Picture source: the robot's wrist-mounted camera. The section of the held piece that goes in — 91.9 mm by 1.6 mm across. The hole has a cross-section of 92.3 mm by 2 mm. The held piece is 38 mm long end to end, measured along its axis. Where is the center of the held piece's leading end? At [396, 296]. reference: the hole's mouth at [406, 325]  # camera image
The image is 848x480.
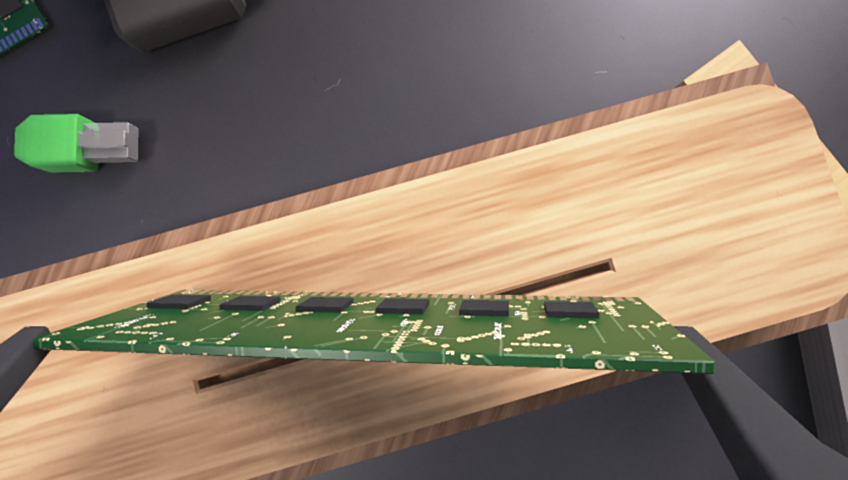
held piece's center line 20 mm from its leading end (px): [372, 321]
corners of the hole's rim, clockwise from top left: [205, 378], [600, 263], [603, 272], [207, 387]
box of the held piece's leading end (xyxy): [193, 289, 625, 305]
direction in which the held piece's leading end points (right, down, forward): [0.15, -0.10, 0.98]
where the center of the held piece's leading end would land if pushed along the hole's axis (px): [398, 296]
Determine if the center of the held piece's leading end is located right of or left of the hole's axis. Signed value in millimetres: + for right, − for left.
-1.7
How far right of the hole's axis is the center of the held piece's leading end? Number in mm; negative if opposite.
-1.7
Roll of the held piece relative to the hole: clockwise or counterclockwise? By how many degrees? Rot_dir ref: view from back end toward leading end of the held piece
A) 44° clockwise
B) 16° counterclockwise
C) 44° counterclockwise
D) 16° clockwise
D
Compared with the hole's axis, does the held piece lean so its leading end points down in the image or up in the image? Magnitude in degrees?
up, 10°
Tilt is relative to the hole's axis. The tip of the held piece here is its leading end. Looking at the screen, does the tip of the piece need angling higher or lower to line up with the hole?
Lower
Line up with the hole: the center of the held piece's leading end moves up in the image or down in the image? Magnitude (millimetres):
down, 6.2 mm
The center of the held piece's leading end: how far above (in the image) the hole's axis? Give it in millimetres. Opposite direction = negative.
6.2
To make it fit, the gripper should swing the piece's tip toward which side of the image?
Left
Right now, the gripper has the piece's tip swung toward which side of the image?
Right
